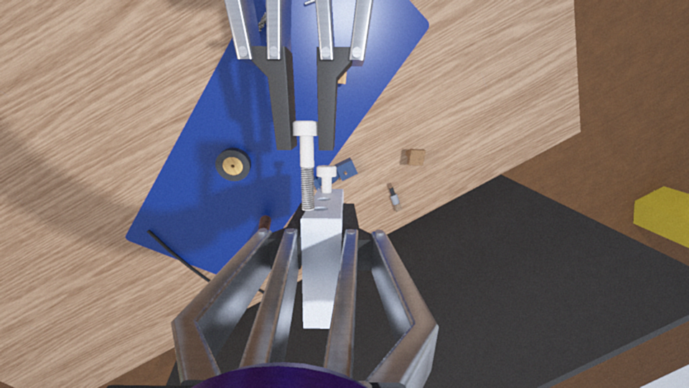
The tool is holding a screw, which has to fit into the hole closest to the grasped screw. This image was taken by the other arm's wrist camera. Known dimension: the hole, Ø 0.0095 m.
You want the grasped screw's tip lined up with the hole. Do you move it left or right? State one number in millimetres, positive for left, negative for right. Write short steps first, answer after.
Tip at [308, 208], hole at [320, 208]
Gap along the axis ≈ 0.2 mm
Pushed straight in, it lands at [308, 209]
Its miss has a component of 12.0 px left
Scale that way ≈ 1.66 px/mm
Offset = 12.0 / 1.66 = 7.2 mm
Answer: -7.2
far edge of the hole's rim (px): [320, 206]
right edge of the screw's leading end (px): [314, 208]
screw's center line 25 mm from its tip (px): [307, 167]
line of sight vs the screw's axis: 75°
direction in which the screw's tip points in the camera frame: [0.00, 0.98, 0.21]
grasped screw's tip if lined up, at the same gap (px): [320, 208]
